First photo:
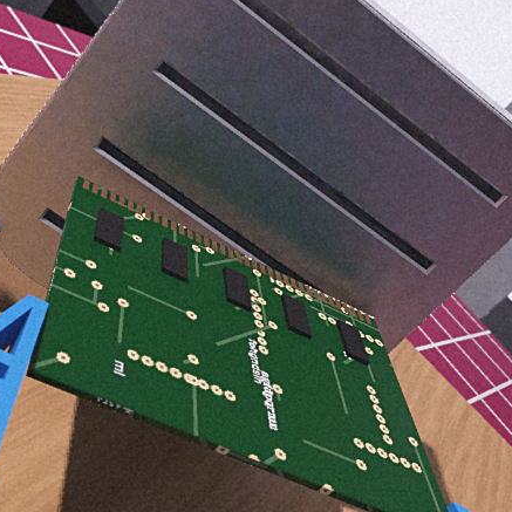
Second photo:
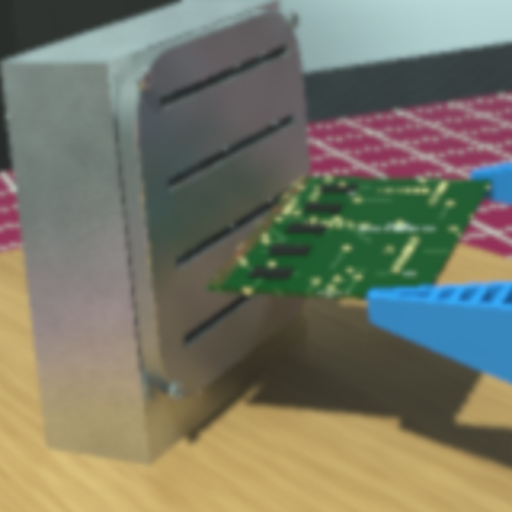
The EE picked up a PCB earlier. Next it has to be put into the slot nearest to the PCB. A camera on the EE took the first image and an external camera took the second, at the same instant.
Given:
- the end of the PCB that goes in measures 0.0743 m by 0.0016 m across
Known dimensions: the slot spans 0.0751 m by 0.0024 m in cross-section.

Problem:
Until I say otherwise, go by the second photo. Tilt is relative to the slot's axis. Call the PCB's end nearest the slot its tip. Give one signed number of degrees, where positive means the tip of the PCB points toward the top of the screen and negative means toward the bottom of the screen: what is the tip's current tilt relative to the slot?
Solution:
-2
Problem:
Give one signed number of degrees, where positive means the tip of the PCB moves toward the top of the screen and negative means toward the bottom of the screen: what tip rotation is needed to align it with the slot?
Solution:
2
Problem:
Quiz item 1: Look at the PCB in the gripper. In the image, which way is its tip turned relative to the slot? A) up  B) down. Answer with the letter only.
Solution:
B
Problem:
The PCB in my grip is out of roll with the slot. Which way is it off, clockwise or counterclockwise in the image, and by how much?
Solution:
Counterclockwise, by 7°.
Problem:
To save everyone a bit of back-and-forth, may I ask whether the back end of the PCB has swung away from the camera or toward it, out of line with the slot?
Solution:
Away
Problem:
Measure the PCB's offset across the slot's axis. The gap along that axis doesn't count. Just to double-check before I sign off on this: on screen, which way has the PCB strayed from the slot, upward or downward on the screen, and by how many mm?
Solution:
Downward, 1 mm
